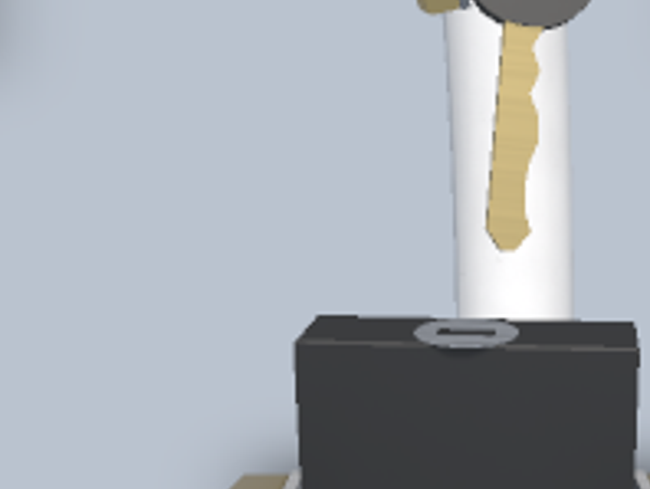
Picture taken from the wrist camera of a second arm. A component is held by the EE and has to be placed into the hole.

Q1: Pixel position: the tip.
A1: [506, 250]
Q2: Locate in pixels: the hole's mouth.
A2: [466, 332]
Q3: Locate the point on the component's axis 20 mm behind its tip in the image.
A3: [517, 117]
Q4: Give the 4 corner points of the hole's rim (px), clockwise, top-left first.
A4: [438, 328], [496, 330], [494, 336], [435, 334]
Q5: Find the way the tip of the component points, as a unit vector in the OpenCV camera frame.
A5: [-0.08, 1.00, 0.04]
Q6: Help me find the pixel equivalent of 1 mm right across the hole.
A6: 8.2
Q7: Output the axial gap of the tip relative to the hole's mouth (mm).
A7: 2.9
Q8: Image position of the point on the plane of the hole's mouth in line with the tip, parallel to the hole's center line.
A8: [506, 269]
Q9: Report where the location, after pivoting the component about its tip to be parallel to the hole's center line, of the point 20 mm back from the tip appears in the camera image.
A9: [507, 116]
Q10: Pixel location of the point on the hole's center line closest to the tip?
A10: [466, 309]
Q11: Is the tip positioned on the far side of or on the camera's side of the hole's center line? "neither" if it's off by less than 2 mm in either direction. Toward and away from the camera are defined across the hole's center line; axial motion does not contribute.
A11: Far side
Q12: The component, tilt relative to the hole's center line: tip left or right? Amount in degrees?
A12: 5° left
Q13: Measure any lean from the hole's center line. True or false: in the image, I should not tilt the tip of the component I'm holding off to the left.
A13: True
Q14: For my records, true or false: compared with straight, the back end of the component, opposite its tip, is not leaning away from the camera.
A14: False
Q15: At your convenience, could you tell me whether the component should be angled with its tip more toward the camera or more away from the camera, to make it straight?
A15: Away
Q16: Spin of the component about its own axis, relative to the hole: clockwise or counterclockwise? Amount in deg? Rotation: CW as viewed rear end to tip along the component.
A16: Unclear from this view: probably between 4° counterclockwise and 39° counterclockwise. I'd look again from closer, or from another side.
